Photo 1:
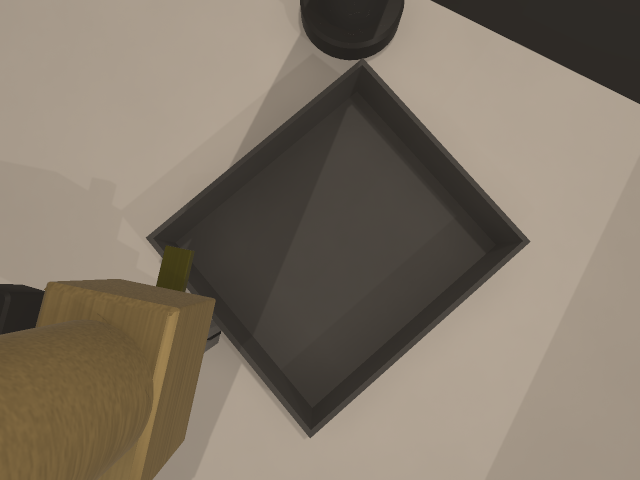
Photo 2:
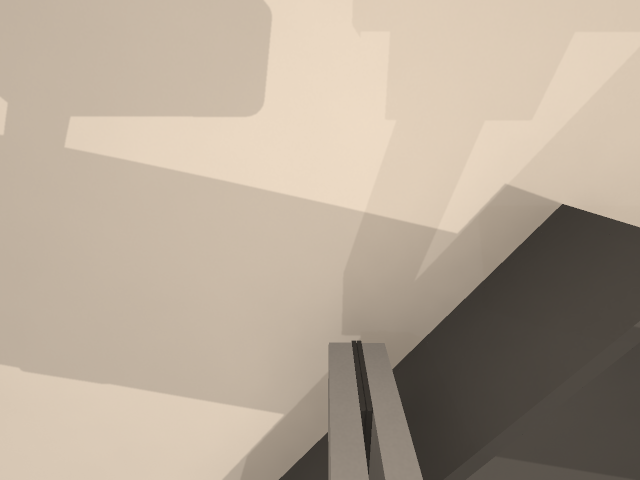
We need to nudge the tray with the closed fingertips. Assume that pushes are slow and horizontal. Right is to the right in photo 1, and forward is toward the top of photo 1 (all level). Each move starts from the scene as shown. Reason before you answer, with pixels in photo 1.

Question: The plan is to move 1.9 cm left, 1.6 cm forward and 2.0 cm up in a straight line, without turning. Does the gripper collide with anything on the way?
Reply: Path of the gripper's tip: [207, 329] to [175, 311]
Height above the table: 1.3 cm to 3.3 cm
Nothing is in the way.
Answer: No.

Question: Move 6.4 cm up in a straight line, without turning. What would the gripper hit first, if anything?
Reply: Path of the gripper's tip: [207, 329] to [174, 345]
Height above the table: 1.3 cm to 7.8 cm
Nothing is in the way.
Answer: Nothing

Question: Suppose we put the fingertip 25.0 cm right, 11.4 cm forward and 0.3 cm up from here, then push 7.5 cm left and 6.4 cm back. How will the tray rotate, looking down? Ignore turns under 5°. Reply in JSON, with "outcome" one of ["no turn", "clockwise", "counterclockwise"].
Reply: Center of mass: [335, 242]
Path: [513, 188] to [424, 266]
Looking along the push, its line passes 6.1 cm left of the center of mass.
Pushing on the left turns it clockwise.
Answer: {"outcome": "clockwise"}

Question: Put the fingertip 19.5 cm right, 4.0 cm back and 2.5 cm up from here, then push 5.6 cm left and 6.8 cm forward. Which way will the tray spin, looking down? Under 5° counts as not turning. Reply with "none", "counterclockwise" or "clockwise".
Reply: Center of mass: [335, 242]
Path: [463, 391] to [384, 297]
The line of the push goes through the center of mass.
That leaves almost no lever to turn it.
Answer: none

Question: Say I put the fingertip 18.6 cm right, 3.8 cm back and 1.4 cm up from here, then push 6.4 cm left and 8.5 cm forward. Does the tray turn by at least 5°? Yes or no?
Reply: Center of mass: [335, 242]
Path: [446, 383] to [360, 270]
Looking along the push, its line passes 0.1 cm right of the center of mass.
That leaves almost no lever to turn it.
Answer: No
